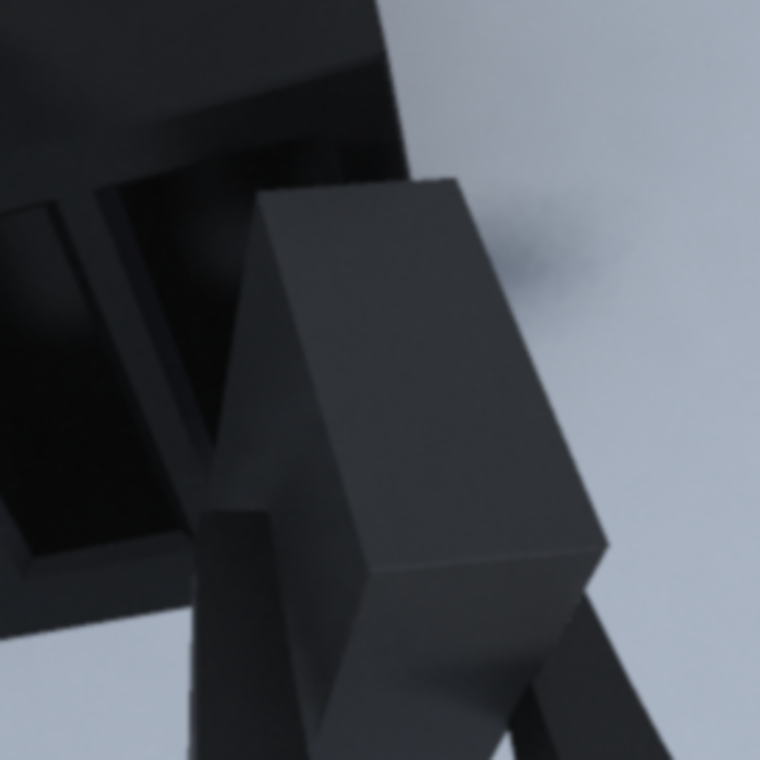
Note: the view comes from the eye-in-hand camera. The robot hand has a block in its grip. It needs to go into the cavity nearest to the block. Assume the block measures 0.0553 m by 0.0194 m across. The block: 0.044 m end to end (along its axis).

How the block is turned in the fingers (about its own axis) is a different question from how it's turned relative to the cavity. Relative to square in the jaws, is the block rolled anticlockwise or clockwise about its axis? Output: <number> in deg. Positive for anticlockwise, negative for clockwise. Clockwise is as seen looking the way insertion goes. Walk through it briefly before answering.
Across its leading end, its midline runs from (225, 381) to (398, 366)
Square in the fingers, that would run from (225, 381) to (398, 366)
So it's rolled about 0°
So: 0
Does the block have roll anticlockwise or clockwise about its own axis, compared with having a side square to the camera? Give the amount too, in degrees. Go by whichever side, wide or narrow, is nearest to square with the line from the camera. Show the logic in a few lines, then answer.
Across its leading end, its midline runs from (225, 381) to (398, 366)
Square to the camera, that would run from (227, 399) to (399, 347)
So it's rolled about 19° clockwise
So: 19° clockwise
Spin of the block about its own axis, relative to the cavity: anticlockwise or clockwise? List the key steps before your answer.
Across its leading end, its midline runs from (225, 381) to (398, 366)
Matched to the cavity, that would run from (227, 399) to (399, 348)
So it's rolled about 19° clockwise
So: clockwise
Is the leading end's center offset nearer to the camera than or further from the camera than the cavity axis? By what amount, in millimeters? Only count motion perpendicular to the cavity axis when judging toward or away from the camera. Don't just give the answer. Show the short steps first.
Leading end at (312, 374), cavity at (273, 365)
Gap along the axis ≈ 5.6 mm
Pushed straight in, it lands at (307, 339)
Its miss has a component of 21.6 px nearer to the camera
Scale that way ≈ 6.29 px/mm
Offset = 21.6 / 6.29 = 3.4 mm
So: 3.4 mm nearer
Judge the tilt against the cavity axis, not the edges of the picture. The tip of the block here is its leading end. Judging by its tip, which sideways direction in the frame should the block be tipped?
Right
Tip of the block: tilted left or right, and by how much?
Left by 7°
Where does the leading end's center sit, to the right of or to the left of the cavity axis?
right
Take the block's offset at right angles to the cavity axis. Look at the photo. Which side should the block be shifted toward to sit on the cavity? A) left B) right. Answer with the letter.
A
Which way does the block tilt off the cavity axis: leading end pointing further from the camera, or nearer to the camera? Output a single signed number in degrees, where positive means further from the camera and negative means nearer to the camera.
-6
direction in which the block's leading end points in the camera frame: [-0.11, -0.80, 0.59]
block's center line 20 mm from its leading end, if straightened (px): (330, 512)
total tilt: 9°
